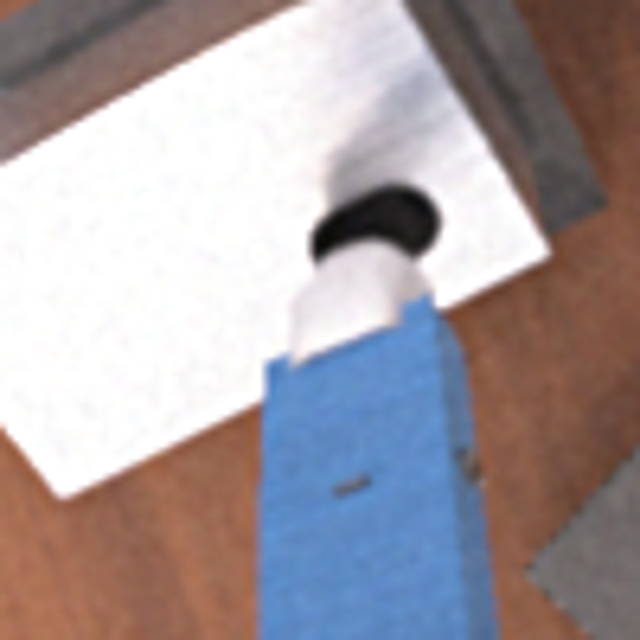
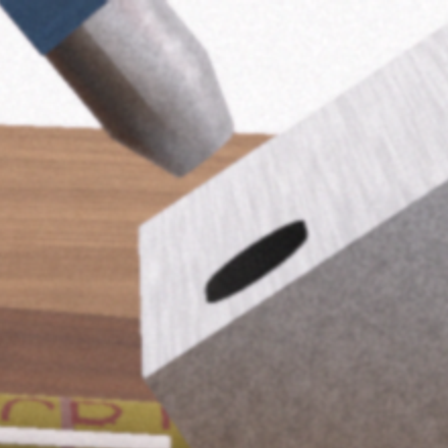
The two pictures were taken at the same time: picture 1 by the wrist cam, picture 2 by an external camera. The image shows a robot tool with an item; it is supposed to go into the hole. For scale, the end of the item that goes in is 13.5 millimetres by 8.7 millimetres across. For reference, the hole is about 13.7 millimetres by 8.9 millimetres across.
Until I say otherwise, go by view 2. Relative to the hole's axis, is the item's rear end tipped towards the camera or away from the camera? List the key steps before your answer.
Leading end at x=206, y=151
10 mm back along its center line: x=119, y=44
If it were straight, that would be at x=130, y=36
The difference has a component of 0.6 px away from the camera
At about 1.55 px/mm, that's 0.6 / 1.55 = 0.4 mm
Its rear end leans asin(0.4 / 10) = 2° that way, so its leading end points towards the camera
=> away
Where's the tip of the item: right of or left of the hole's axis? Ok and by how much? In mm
1.5 mm right
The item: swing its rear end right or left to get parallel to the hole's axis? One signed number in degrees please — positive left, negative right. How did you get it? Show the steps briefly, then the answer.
Leading end at x=206, y=151
10 mm back along its center line: x=119, y=44
If it were straight, that would be at x=130, y=36
The difference has a component of 13.4 px left
At about 13.95 px/mm, that's 13.4 / 13.95 = 1.0 mm
Its rear end leans asin(1.0 / 10) = 6° that way, so its leading end points right
=> -6
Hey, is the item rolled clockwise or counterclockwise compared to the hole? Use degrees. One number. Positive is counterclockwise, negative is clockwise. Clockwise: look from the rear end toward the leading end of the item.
-4
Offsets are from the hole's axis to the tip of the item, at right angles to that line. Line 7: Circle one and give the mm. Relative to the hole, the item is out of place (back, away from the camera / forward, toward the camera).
Back, away from the camera, 1.0 mm
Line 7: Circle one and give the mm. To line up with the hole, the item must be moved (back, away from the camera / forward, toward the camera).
Forward, toward the camera, 1.0 mm
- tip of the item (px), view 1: x=357, y=271
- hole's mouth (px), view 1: x=374, y=235
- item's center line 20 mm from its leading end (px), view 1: x=365, y=404
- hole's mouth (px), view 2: x=256, y=261
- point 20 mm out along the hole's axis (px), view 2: x=102, y=33
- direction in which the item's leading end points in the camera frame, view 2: [0.64, 0.75, 0.17]
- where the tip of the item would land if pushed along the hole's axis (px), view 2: x=271, y=247
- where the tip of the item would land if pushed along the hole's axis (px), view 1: x=356, y=229
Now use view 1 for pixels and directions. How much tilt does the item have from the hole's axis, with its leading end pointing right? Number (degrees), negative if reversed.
-1
